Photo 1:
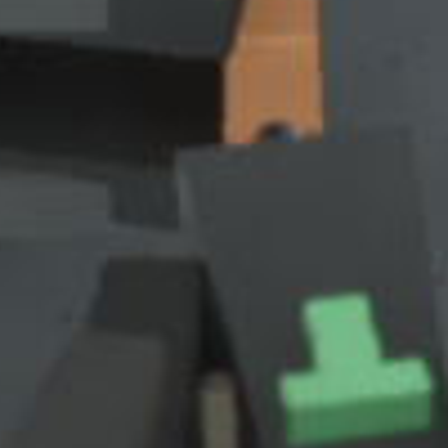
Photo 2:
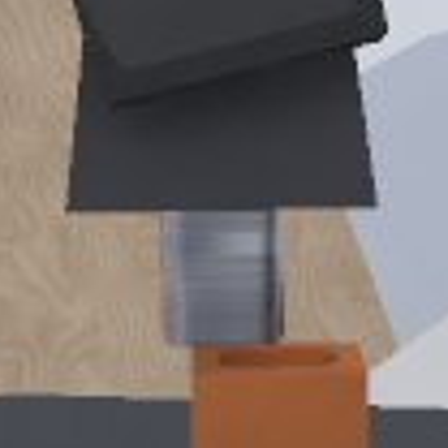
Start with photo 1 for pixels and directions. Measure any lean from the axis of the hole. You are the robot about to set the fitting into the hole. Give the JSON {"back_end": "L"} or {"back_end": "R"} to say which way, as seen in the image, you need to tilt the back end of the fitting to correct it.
{"back_end": "L"}

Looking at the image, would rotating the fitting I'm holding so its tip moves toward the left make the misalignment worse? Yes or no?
Yes

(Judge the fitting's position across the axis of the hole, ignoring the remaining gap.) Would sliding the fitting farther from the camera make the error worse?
No
